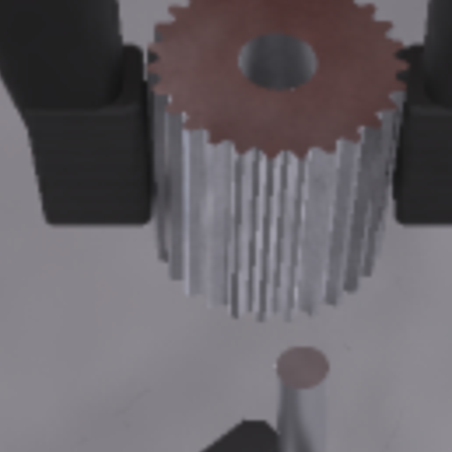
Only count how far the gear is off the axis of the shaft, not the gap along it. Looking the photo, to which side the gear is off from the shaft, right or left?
Left
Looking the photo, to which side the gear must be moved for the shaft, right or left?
Right
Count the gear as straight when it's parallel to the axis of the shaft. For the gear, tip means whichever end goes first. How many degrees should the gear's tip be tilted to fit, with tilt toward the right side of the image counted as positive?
4°
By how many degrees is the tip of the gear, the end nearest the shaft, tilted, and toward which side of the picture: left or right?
4° to the left
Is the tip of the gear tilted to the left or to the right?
The tip is tilted to the left.
